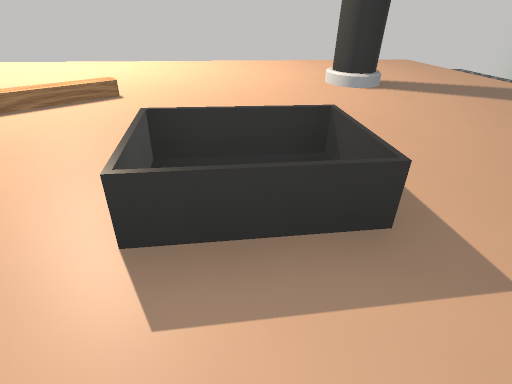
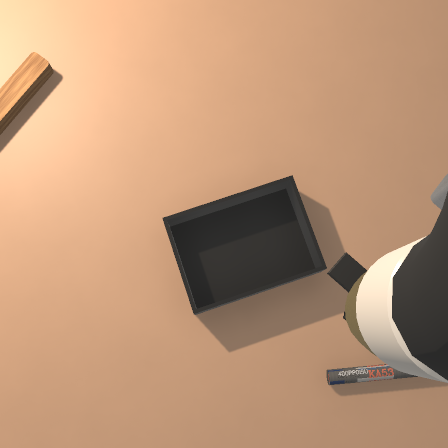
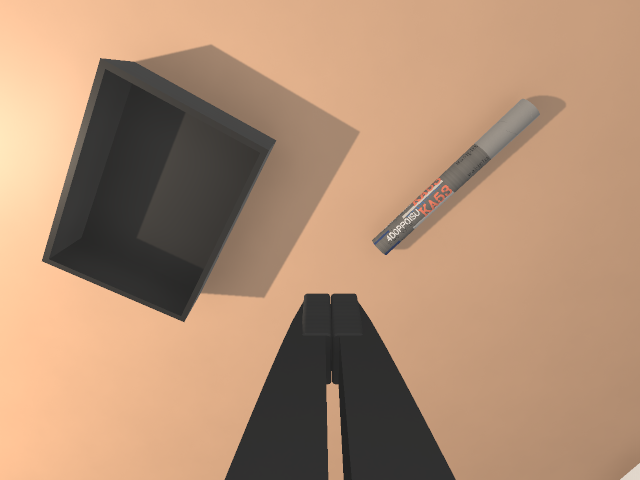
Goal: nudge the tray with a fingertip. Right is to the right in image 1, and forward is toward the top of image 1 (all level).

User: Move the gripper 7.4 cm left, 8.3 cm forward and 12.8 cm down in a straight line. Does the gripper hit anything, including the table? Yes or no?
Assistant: No
